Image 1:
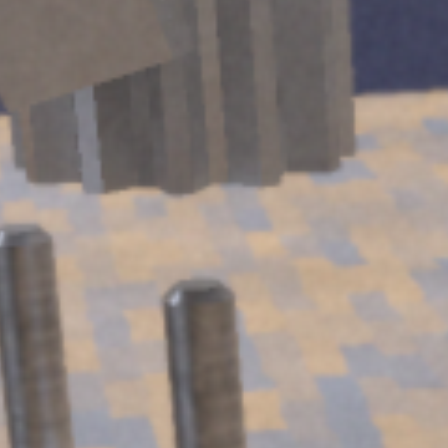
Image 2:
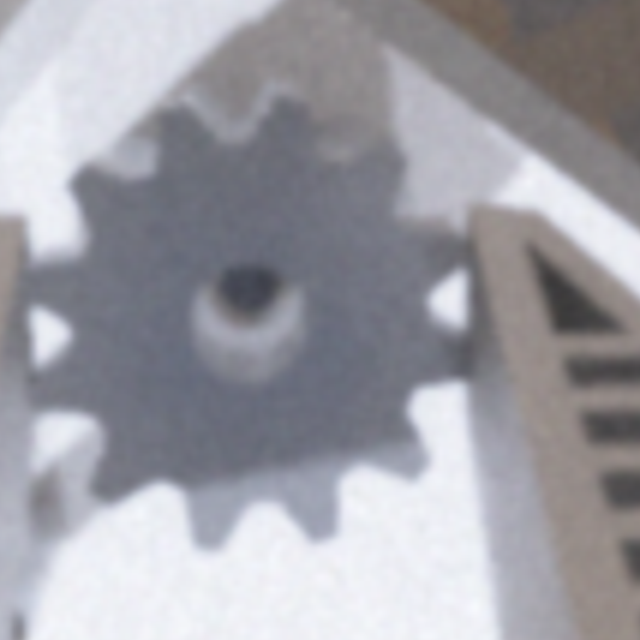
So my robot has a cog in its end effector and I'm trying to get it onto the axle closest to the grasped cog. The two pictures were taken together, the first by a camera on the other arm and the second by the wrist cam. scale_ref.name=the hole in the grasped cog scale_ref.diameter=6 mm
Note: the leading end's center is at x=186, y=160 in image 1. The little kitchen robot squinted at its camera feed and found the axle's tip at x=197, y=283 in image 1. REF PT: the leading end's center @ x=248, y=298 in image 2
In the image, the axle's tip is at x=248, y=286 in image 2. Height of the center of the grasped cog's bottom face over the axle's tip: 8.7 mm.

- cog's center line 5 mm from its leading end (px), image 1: x=181, y=87
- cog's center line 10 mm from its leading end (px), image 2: x=249, y=313
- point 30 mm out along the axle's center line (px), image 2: x=249, y=332
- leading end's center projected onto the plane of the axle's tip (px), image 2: x=248, y=286
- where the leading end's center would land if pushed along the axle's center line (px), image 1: x=197, y=283
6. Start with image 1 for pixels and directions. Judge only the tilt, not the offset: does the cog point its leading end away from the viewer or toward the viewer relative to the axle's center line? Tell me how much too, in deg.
0°
